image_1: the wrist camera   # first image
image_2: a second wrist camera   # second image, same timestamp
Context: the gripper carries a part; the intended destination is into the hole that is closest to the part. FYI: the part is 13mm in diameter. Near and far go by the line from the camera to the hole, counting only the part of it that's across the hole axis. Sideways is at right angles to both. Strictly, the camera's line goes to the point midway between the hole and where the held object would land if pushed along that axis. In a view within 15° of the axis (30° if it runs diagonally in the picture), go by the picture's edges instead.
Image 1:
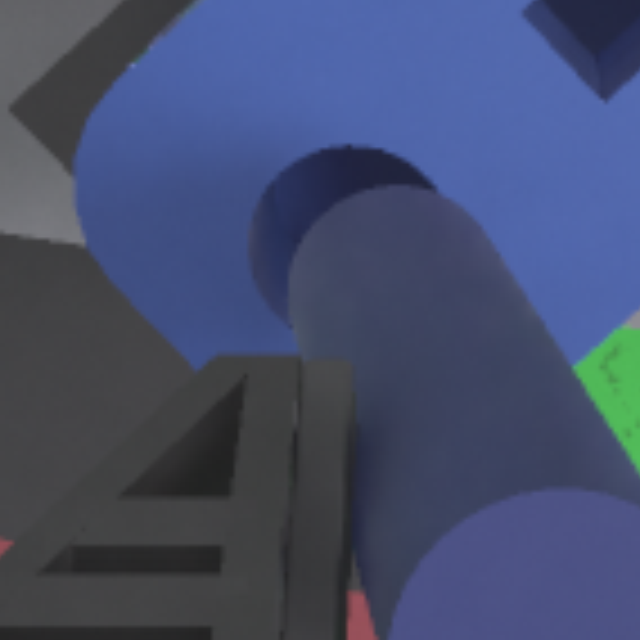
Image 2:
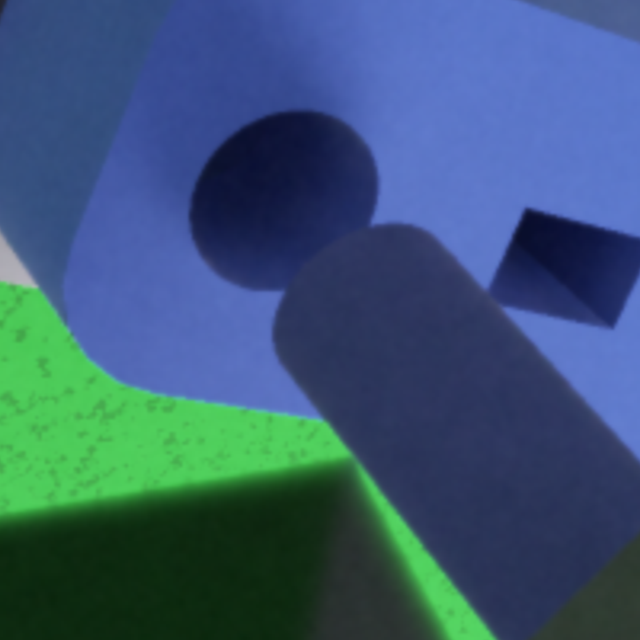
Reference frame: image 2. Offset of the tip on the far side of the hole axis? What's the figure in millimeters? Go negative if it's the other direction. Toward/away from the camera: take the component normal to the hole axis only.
3
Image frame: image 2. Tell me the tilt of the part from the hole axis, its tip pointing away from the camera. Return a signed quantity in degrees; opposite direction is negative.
-9
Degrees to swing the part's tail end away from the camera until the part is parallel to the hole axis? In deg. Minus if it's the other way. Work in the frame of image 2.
-9
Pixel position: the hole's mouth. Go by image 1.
(352, 247)
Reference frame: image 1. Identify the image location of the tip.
(395, 290)
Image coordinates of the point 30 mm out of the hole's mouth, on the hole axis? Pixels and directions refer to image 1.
(314, 384)
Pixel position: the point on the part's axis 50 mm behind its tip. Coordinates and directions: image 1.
(533, 603)
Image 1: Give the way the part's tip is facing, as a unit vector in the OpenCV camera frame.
[-0.16, -0.14, 0.98]
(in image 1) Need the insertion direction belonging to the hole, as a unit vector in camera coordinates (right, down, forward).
[0.00, -0.14, 0.99]
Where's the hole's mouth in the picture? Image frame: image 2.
(286, 202)
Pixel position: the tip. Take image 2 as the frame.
(365, 306)
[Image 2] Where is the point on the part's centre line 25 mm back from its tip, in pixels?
(569, 550)
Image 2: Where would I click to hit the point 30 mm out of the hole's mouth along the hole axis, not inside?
(494, 422)
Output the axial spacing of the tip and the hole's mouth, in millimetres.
10 mm
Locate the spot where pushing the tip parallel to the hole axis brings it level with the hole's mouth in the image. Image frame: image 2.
(302, 239)
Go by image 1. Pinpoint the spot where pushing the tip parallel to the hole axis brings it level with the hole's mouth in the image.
(402, 250)
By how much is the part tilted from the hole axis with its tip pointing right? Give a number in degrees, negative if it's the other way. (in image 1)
-9
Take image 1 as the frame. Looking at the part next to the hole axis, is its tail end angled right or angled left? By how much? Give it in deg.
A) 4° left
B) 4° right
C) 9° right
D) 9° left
C
